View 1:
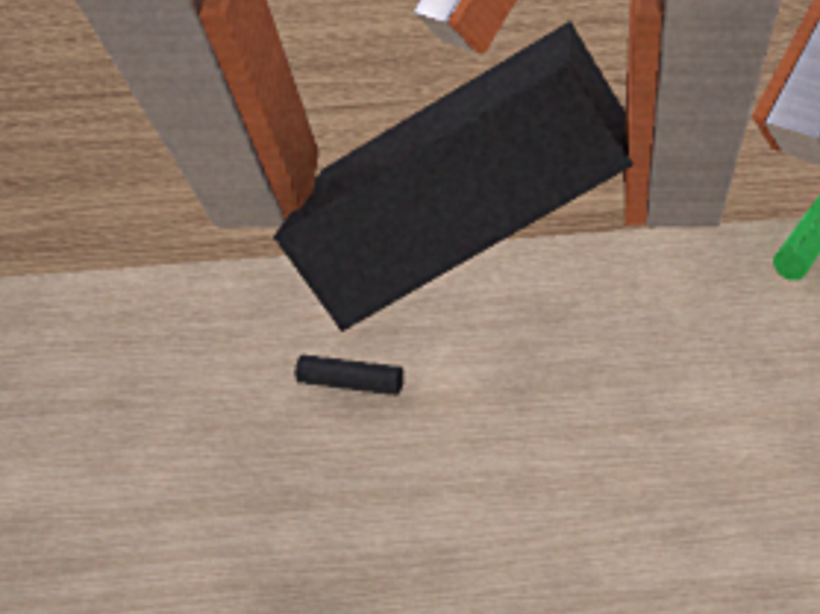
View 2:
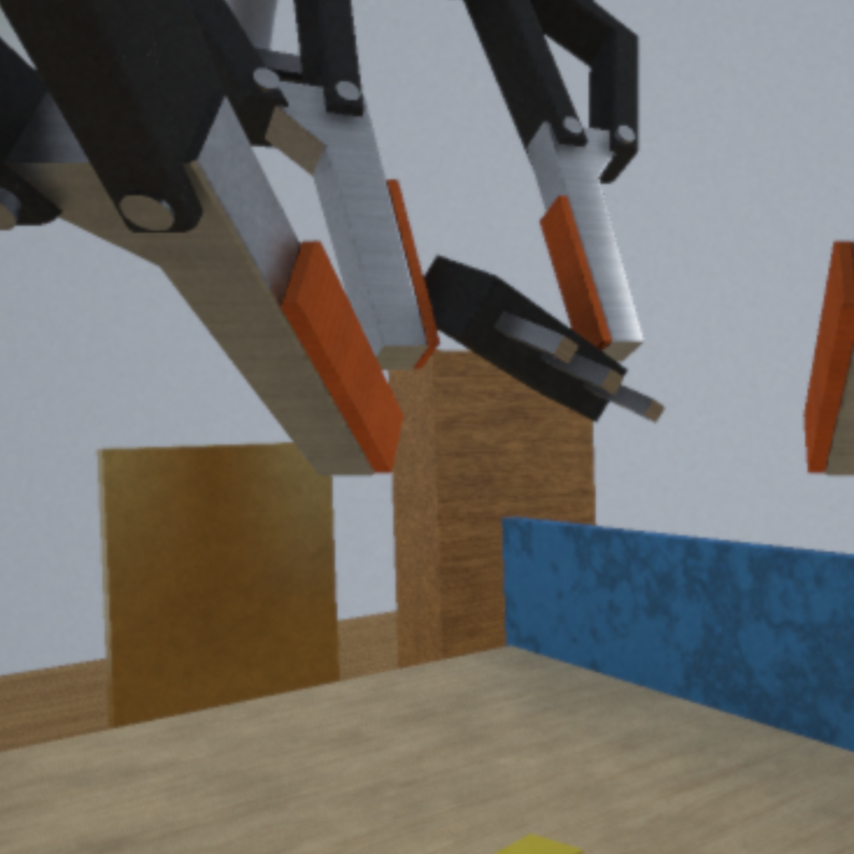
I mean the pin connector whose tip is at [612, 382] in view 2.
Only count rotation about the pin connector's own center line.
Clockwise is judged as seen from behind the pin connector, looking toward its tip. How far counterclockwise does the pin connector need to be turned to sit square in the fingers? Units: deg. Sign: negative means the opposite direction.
-31
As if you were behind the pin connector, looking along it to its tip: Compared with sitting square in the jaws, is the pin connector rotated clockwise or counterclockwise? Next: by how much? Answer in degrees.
counterclockwise, 31°
